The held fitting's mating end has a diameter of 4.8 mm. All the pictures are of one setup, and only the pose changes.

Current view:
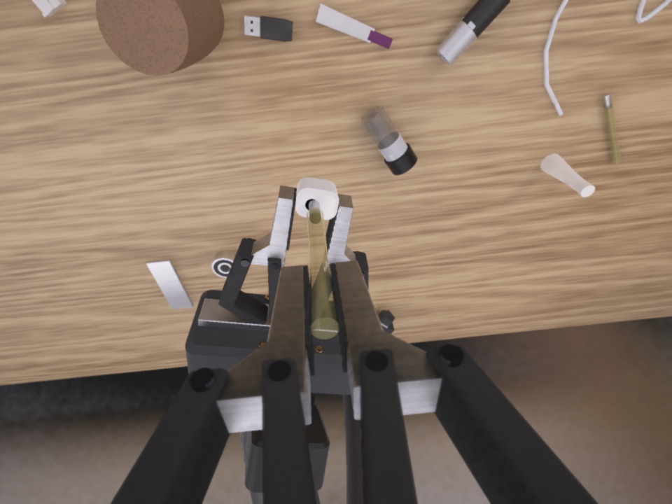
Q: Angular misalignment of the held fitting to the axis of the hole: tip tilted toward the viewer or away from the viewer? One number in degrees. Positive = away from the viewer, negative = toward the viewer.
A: 0

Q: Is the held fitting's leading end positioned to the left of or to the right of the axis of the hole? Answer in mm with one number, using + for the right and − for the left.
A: 1

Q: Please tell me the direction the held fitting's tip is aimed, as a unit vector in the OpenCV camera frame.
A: [-0.07, -0.51, 0.86]

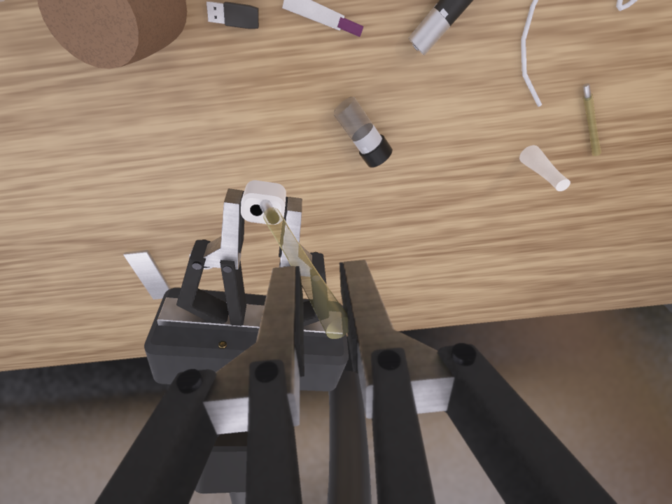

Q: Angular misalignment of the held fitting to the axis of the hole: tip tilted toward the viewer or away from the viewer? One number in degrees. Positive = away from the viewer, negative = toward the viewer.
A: 6

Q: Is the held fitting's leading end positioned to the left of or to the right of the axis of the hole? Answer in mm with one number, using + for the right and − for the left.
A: 3

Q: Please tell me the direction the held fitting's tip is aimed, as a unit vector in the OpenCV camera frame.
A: [-0.38, -0.51, 0.77]

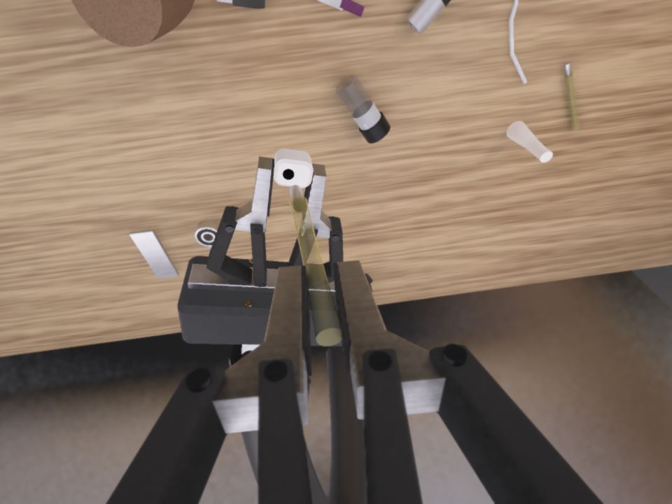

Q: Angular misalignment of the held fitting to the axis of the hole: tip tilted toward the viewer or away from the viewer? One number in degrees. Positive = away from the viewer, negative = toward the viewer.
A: -3

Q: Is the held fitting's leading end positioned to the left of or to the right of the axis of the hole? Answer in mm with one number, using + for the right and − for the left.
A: 2

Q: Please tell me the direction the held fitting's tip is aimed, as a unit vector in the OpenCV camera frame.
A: [-0.19, -0.62, 0.76]

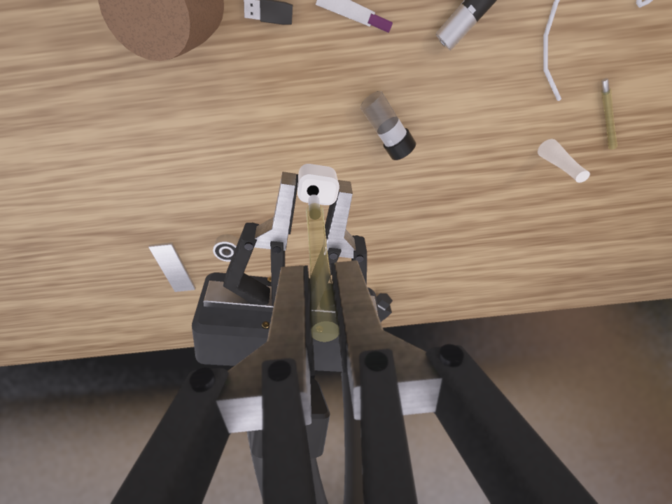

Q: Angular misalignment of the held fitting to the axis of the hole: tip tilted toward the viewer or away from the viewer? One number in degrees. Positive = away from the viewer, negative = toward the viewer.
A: 0

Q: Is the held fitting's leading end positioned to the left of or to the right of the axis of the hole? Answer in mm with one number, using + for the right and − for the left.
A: 0

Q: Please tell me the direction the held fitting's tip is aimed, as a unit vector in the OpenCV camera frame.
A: [-0.07, -0.55, 0.83]

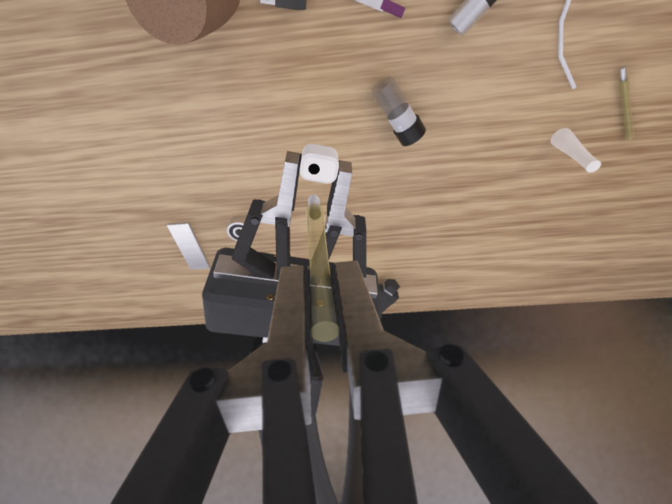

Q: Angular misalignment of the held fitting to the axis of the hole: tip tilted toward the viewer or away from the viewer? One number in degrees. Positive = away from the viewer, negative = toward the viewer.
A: 2

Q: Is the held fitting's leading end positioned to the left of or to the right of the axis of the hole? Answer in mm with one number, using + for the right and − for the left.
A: 1

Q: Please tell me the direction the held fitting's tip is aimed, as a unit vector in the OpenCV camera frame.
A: [-0.07, -0.55, 0.83]

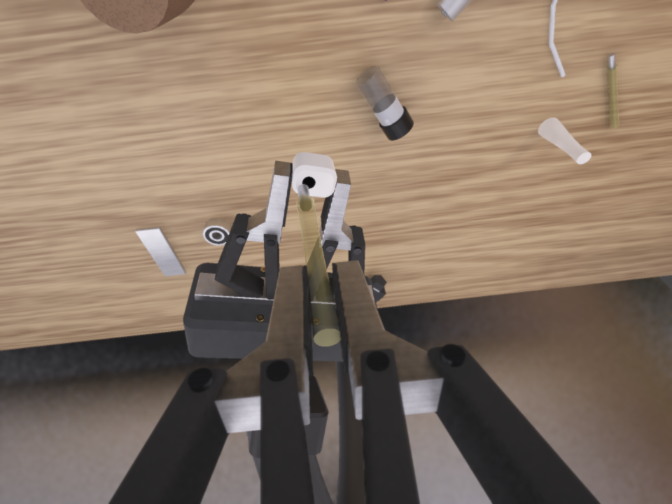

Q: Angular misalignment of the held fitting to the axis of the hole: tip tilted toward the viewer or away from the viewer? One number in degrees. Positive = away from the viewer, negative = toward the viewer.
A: -2

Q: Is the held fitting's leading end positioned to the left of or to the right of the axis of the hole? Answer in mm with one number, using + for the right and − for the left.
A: -3

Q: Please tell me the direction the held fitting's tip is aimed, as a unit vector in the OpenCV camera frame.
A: [-0.14, -0.63, 0.77]

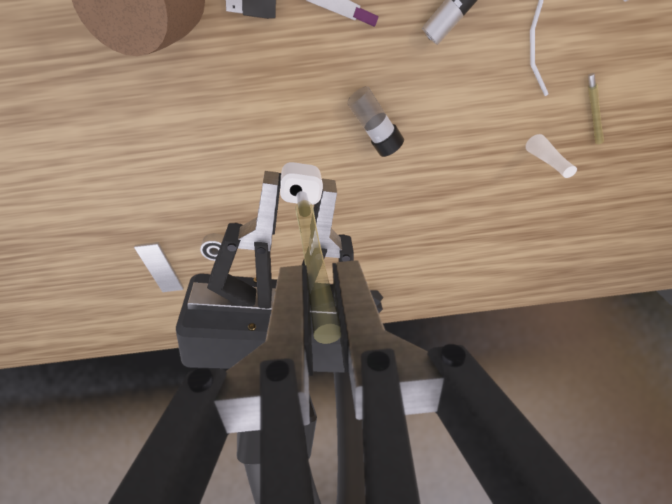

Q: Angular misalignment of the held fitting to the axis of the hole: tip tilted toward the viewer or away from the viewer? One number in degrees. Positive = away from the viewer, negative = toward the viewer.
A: -1

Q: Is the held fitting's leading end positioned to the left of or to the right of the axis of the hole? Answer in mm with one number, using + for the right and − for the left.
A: 2

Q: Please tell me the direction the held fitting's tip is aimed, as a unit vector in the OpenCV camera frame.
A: [-0.15, -0.58, 0.80]

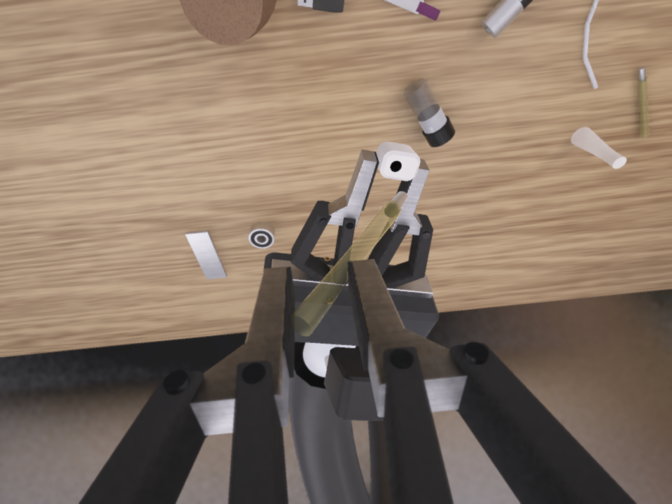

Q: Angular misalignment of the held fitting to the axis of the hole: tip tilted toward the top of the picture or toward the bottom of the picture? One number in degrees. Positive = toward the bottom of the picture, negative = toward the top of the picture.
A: -4

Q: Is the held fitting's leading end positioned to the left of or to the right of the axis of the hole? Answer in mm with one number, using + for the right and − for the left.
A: -4

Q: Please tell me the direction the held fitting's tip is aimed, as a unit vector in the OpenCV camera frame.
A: [0.49, -0.54, 0.68]
